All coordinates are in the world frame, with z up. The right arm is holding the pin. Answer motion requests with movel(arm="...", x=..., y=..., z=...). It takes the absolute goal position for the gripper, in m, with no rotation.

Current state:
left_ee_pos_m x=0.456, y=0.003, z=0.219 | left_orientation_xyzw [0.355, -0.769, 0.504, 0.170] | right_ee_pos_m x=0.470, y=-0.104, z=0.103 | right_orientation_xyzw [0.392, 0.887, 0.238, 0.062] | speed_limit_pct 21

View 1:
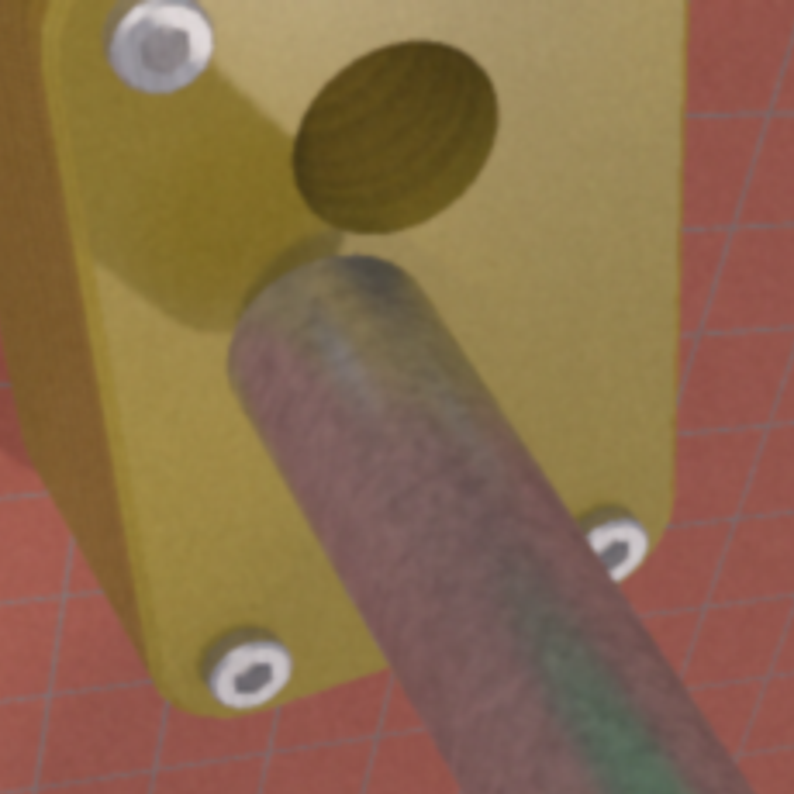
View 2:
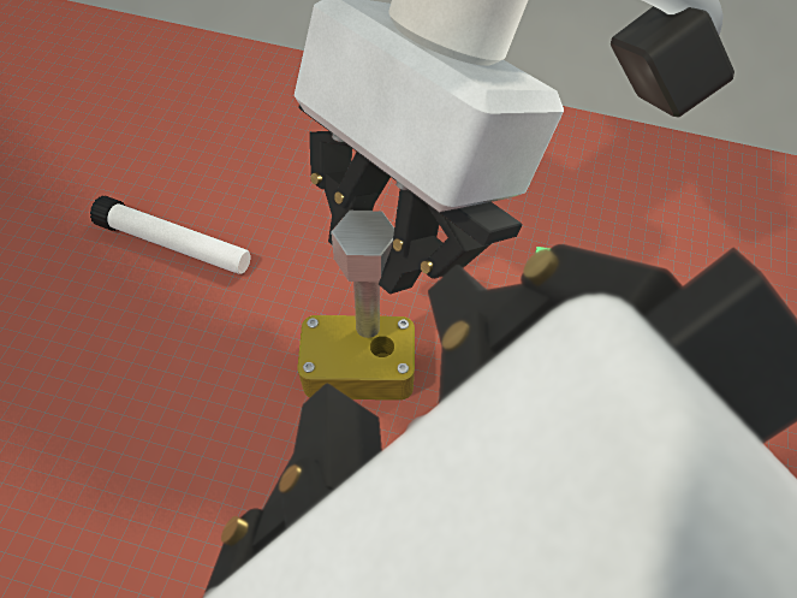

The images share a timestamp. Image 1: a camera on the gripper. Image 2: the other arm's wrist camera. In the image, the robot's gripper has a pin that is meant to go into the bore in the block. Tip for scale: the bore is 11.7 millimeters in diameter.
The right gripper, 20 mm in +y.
movel(arm="right", x=0.470, y=-0.084, z=0.103)

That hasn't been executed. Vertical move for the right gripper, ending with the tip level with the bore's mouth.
movel(arm="right", x=0.470, y=-0.104, z=0.097)
